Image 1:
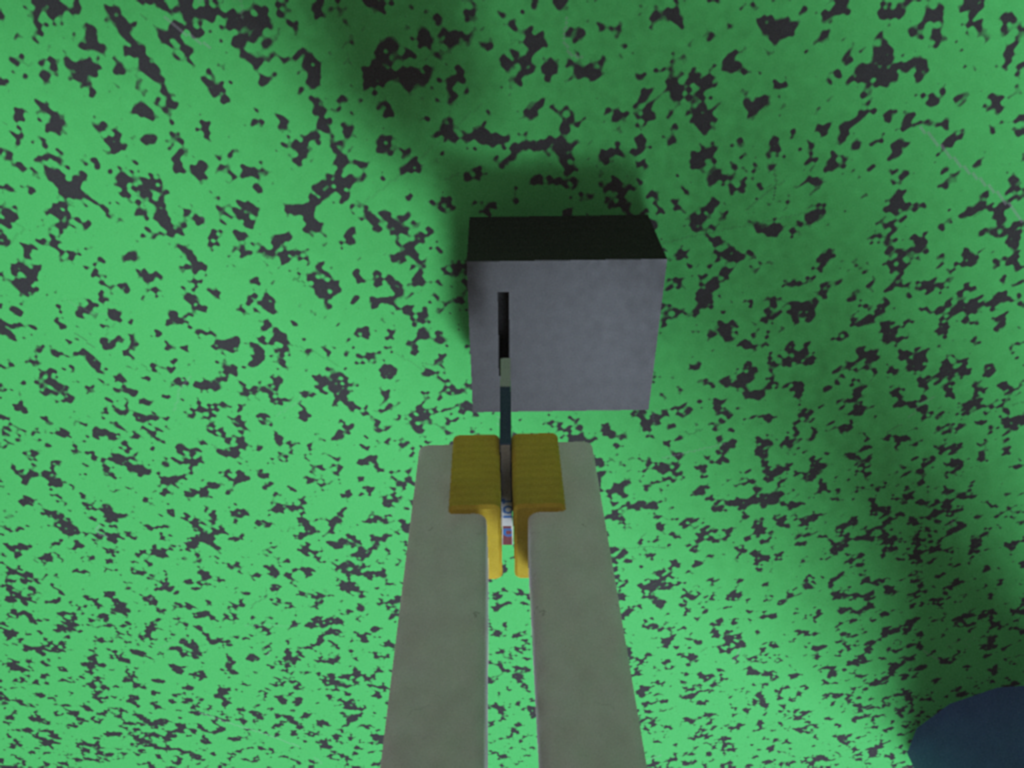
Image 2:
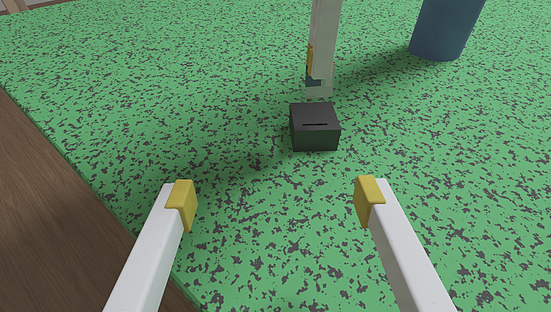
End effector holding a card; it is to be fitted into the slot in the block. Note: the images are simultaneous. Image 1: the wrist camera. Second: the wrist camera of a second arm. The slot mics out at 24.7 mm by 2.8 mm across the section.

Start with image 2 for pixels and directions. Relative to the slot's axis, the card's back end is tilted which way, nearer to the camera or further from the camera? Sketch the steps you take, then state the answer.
If it were straight, the card would be seen about 59° from end-on
It's seen about 57° from end-on
Its back end leans 59 - 57 = 2° nearer to the camera, so its leading end points further from the camera
Answer: Nearer

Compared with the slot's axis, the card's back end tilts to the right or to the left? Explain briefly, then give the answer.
Leading end at [318, 97]
10 mm back along its center line: [319, 87]
If it were straight, that would be at [319, 87]
The difference has a component of 0.7 px to the left
At about 1.16 px/mm, that's 0.7 / 1.16 = 0.6 mm
Its back end leans asin(0.6 / 10) = 3° that way, so its leading end points to the right
Answer: Left
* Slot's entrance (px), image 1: [503, 335]
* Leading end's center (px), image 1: [506, 405]
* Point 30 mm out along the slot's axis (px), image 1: [505, 405]
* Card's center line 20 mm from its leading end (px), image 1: [506, 458]
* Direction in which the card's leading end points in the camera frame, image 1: [0.00, -0.51, 0.86]
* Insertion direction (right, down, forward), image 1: [-0.01, -0.57, 0.82]
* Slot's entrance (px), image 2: [314, 124]
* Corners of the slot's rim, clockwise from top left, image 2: [302, 124], [327, 123], [327, 125], [302, 125]
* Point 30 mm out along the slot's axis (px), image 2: [318, 97]
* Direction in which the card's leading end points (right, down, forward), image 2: [0.06, 0.70, 0.71]
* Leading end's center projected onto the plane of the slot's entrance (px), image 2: [314, 124]
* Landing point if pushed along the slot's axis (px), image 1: [504, 335]
